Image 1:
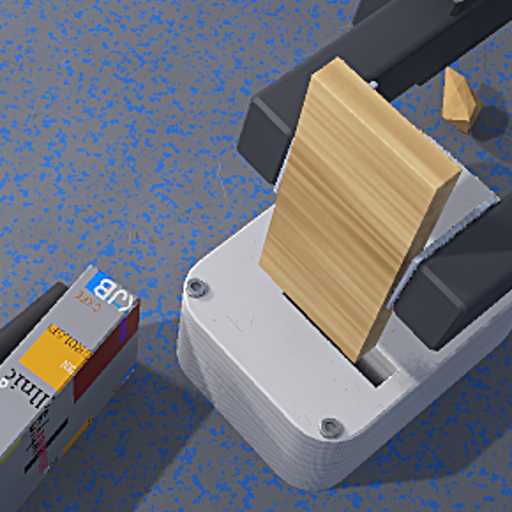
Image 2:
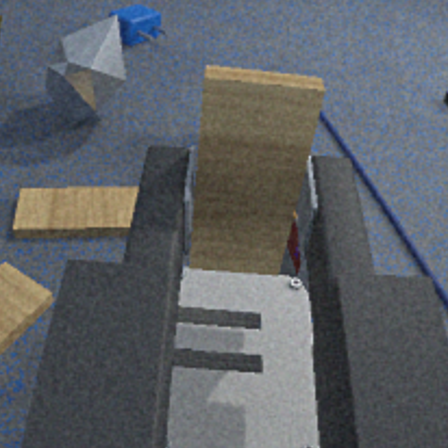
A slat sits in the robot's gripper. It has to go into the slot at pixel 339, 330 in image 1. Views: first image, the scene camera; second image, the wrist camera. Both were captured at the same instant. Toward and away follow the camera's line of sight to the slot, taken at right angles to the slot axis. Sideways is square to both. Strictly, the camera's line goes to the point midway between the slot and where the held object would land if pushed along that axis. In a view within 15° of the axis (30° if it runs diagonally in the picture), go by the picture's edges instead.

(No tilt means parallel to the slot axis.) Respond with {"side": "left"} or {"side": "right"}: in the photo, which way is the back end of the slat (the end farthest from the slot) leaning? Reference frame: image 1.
{"side": "right"}
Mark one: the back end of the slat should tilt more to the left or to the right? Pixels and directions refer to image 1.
left
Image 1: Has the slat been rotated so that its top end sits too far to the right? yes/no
yes
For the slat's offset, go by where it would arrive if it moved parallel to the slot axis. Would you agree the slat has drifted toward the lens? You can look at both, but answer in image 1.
Yes
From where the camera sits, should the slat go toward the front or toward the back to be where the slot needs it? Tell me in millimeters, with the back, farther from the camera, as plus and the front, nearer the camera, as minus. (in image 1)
+6 mm
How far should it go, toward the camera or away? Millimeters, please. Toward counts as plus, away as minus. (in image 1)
-6 mm
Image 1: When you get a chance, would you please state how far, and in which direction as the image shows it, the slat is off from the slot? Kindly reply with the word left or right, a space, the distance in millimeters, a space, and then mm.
left 7 mm
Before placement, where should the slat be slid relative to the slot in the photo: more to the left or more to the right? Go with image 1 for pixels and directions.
It should be slid more to the right.
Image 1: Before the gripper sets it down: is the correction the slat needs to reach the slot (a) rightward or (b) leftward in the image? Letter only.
a
